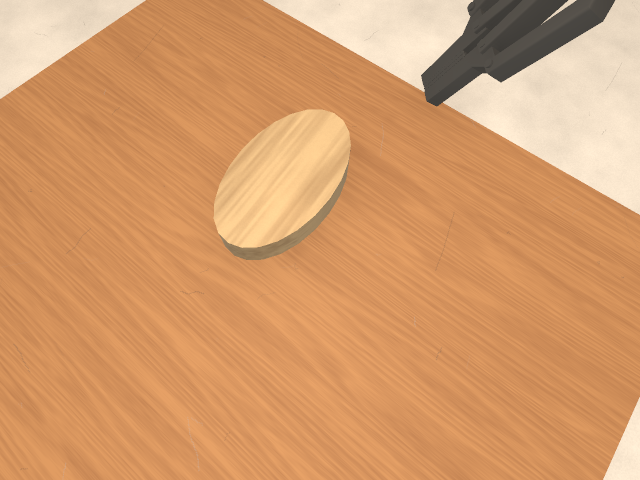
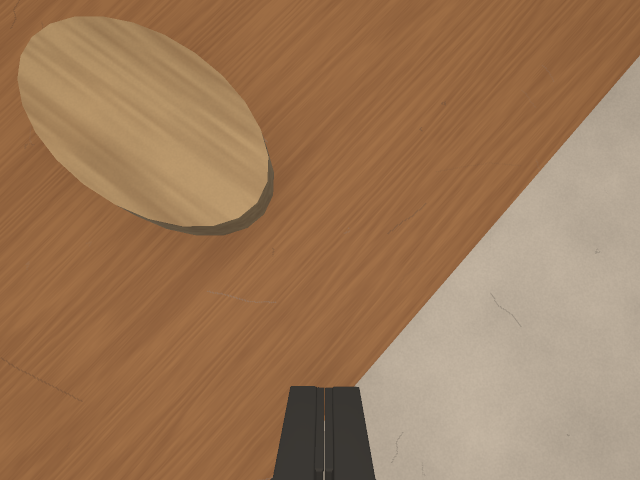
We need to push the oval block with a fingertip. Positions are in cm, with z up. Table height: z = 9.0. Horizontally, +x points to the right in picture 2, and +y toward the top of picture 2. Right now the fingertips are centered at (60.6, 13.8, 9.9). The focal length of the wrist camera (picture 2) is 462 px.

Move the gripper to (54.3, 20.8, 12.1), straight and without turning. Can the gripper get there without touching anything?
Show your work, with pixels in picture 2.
Path of the gripper's tip: (324, 398) to (117, 173)
Height above the table: 0.9 cm to 3.1 cm
Nothing is in the way.
Answer: Yes.

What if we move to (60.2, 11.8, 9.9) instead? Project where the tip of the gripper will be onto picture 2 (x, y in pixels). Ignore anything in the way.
(310, 463)
